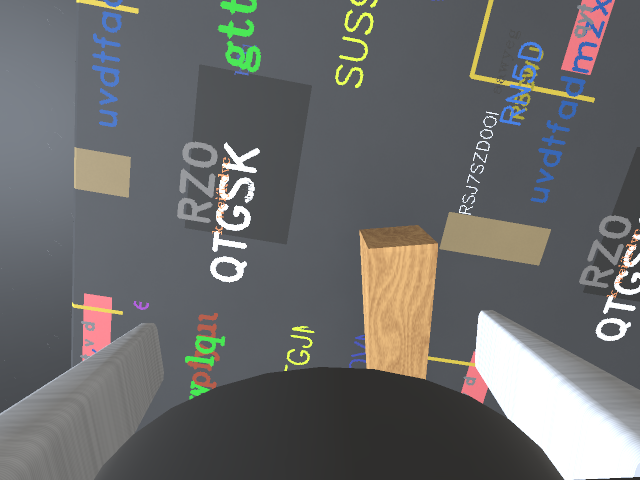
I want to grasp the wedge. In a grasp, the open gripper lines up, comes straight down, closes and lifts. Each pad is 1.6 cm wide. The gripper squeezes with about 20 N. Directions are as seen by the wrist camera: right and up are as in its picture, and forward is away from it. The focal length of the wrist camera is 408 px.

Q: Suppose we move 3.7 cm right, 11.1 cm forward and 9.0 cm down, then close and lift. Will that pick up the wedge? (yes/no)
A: no

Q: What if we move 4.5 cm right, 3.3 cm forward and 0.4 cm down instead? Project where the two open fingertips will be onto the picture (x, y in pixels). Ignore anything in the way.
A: (332, 335) and (571, 325)

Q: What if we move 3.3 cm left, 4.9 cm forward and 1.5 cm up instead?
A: (124, 276) and (339, 268)

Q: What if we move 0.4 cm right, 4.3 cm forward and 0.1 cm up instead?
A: (217, 315) and (441, 306)

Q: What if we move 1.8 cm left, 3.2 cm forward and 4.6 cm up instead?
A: (145, 187) and (387, 179)
